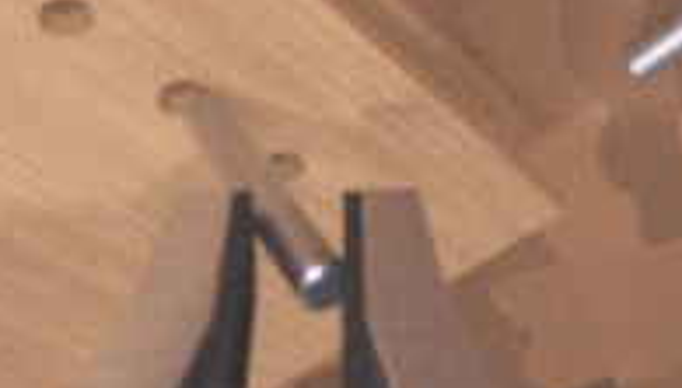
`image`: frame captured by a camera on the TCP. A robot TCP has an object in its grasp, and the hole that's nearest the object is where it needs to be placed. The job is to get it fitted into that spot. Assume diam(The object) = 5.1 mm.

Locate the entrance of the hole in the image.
[183, 99]
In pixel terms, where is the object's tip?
[205, 113]
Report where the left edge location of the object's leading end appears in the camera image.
[186, 118]
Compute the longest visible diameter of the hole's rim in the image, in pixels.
52
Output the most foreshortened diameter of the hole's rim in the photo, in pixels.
37
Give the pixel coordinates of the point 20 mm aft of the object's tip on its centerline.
[271, 210]
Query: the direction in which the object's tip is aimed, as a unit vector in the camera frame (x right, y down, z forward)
[-0.39, -0.56, 0.73]
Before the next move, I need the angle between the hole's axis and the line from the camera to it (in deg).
45.3
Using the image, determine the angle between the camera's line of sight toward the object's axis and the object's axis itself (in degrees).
33.5
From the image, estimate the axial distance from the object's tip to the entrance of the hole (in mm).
3
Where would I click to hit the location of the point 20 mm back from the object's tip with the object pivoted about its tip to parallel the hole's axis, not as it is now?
[234, 260]
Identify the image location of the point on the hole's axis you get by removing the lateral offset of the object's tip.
[186, 117]
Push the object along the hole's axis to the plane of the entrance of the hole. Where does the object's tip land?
[201, 94]
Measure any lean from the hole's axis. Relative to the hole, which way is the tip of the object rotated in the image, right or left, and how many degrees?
Left, 12.5 degrees
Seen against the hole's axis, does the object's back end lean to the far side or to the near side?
near side
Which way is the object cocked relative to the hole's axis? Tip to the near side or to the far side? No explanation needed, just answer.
far side
